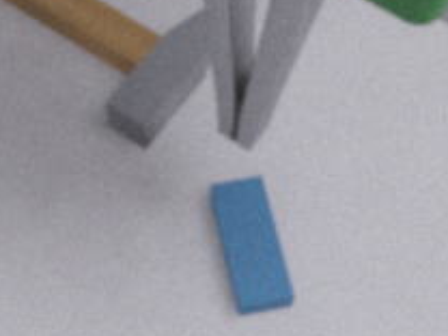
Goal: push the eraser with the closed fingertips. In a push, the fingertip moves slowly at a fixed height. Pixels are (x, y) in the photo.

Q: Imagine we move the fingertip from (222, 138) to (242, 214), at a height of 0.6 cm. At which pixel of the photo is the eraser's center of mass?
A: (250, 244)

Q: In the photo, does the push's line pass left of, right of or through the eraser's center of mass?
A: Through it

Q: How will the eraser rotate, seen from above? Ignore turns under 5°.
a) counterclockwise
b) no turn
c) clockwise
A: b
